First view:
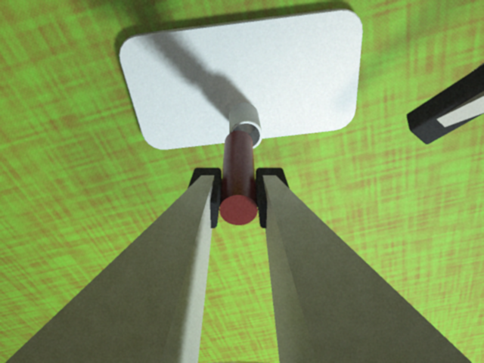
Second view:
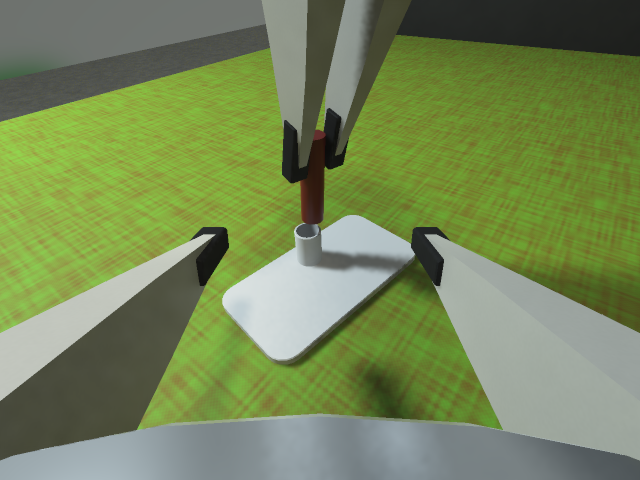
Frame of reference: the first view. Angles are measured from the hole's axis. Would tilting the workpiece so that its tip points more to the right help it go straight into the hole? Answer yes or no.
no

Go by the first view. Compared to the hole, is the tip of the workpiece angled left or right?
Right.

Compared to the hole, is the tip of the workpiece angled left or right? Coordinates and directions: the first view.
Right.

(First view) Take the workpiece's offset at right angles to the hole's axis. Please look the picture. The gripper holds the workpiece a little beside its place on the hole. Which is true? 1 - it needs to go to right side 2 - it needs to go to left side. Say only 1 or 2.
1

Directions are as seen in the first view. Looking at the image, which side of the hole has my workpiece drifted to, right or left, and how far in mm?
Left, 4.0 mm

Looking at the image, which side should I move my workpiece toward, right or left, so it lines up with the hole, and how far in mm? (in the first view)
Right, 4.0 mm

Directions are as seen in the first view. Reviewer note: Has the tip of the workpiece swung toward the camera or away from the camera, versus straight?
The tip has swung 2° away from the camera.
